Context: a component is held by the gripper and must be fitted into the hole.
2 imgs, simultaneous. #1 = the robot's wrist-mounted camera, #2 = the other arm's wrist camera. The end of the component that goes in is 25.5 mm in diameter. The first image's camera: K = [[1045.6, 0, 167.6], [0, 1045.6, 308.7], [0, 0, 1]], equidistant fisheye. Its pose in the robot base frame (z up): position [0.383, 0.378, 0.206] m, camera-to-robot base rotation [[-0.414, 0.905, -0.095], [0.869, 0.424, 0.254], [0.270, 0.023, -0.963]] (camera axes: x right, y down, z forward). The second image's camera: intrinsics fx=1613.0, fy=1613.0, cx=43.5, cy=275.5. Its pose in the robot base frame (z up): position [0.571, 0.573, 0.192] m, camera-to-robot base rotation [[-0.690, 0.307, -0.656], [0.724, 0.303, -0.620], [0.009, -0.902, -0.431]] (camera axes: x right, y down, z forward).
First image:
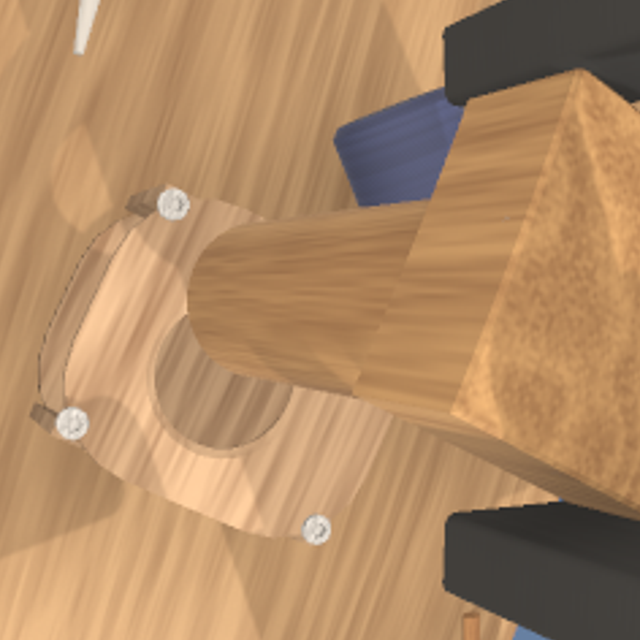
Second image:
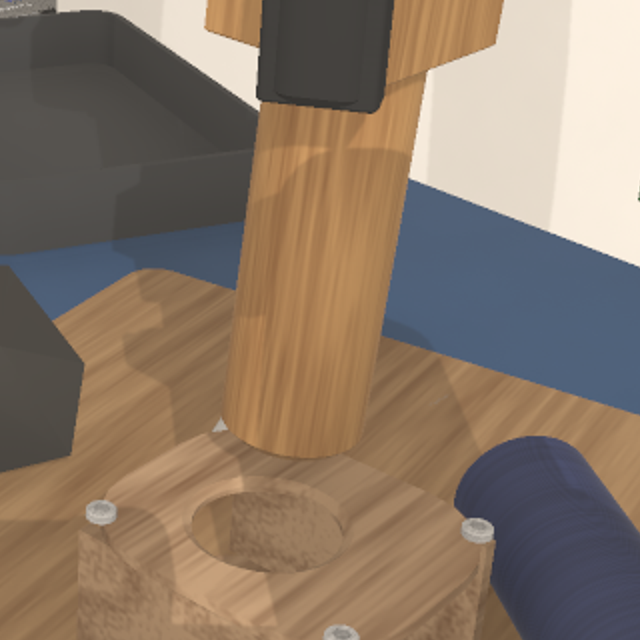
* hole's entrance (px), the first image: (228, 375)
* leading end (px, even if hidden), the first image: (254, 299)
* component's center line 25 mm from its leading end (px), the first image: (324, 301)
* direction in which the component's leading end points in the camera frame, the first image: [-0.32, -0.02, 0.95]
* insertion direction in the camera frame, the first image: [-0.27, -0.02, 0.96]
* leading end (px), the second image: (290, 428)
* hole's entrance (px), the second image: (267, 522)
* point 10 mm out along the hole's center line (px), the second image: (271, 474)
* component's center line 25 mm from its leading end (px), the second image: (309, 304)
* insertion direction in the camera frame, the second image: [-0.01, 0.90, 0.43]
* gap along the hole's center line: 12 mm
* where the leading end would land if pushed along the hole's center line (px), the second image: (285, 482)
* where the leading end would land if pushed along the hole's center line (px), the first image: (231, 298)
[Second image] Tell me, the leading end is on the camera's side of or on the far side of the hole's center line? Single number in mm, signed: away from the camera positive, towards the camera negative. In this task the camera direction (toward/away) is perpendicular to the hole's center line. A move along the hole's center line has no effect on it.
13
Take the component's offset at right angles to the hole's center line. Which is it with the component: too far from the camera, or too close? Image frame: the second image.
Too far from the camera, 13 mm.
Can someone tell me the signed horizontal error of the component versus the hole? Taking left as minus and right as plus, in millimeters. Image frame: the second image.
+3 mm
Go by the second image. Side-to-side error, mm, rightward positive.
3 mm
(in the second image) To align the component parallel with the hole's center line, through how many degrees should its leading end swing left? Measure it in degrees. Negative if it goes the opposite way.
-3.2
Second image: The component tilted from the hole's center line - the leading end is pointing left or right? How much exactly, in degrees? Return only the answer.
3.2° left
